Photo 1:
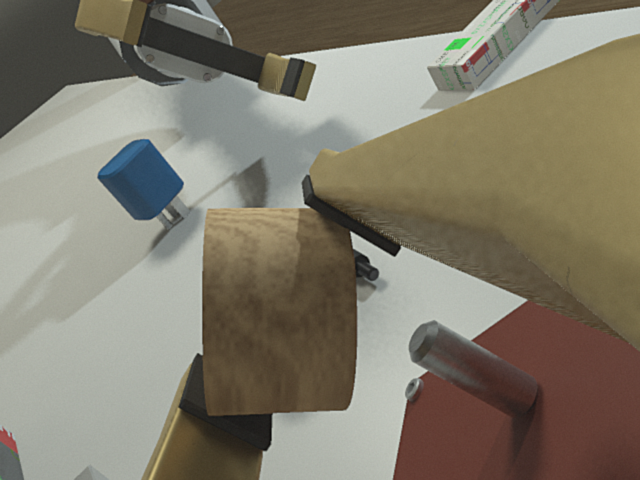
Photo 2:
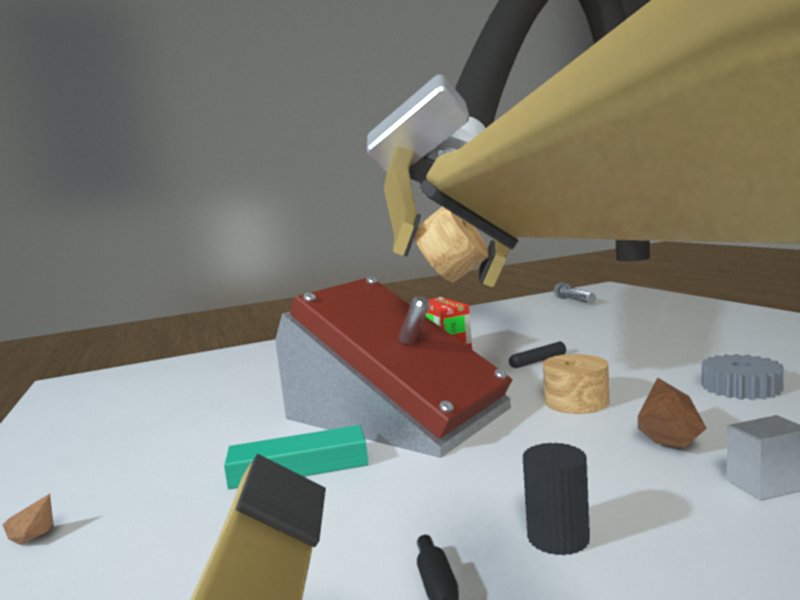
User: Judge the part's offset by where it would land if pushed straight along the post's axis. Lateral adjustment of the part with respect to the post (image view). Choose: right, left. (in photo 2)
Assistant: Right
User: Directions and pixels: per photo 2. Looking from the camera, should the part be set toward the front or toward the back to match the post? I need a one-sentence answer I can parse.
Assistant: It should be set toward the front.
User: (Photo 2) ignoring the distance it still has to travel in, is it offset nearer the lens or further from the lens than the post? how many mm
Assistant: further from the lens, 12.4 mm
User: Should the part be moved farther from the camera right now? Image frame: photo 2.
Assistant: No
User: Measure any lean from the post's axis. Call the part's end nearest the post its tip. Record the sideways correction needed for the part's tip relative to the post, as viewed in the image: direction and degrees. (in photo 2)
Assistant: Right, 30°
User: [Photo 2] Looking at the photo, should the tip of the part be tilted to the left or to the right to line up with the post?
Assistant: To the right.
